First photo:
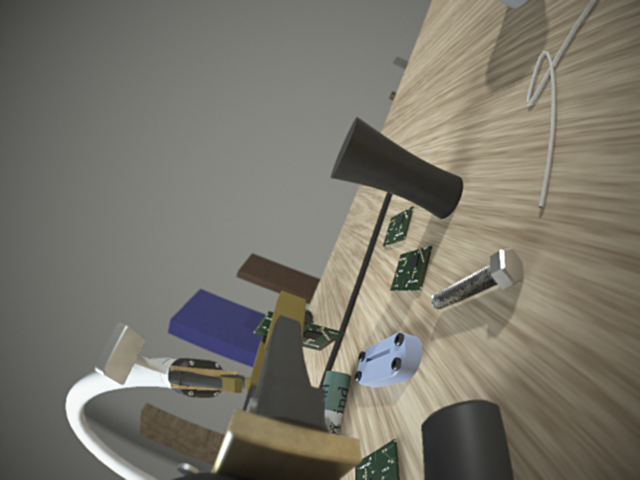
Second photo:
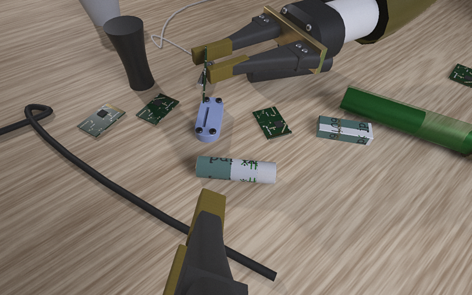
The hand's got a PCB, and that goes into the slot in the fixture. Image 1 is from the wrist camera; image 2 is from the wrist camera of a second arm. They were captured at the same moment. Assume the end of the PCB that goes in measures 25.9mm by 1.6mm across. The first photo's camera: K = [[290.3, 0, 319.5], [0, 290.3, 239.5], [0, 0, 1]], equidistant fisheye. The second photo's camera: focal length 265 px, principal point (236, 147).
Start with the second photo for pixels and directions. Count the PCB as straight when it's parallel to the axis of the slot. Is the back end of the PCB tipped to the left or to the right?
right

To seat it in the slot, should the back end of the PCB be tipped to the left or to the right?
left

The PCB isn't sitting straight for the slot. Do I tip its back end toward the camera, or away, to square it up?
Toward

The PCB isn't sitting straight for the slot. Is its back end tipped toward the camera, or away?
Away

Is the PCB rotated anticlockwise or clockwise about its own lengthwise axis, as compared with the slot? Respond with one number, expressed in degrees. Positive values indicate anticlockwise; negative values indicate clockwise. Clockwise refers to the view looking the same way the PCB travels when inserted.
+8.9

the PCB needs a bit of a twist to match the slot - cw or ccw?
cw

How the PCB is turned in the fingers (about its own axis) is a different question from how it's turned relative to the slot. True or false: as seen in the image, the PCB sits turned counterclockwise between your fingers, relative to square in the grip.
False

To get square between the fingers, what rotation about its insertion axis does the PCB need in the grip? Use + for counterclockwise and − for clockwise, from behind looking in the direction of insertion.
26.4°
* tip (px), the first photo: (331, 342)
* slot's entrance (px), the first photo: (377, 355)
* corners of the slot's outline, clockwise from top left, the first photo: (366, 357), (390, 347), (389, 352), (366, 362)
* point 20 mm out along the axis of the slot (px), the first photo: (344, 346)
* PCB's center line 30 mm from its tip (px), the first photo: (277, 328)
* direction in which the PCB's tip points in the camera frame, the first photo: [0.90, 0.34, 0.28]
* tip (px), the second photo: (203, 94)
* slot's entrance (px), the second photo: (205, 116)
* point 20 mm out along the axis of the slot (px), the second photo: (204, 101)
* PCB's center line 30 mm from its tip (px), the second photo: (205, 63)
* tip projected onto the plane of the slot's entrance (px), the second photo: (205, 116)
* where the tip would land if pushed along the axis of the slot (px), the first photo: (377, 355)

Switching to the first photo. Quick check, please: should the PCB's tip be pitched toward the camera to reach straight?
Yes
